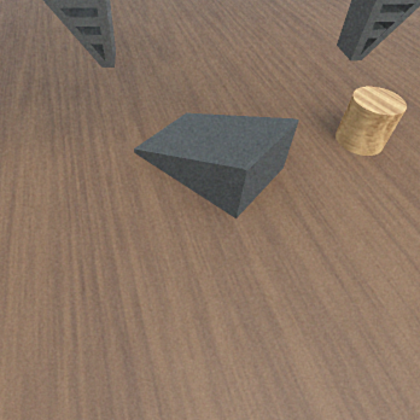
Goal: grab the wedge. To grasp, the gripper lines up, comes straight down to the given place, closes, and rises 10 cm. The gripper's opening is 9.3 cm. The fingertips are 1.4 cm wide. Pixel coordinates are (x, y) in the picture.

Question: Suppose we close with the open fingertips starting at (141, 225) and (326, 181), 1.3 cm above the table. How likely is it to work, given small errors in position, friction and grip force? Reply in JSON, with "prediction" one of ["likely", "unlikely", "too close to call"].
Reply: {"prediction": "unlikely"}
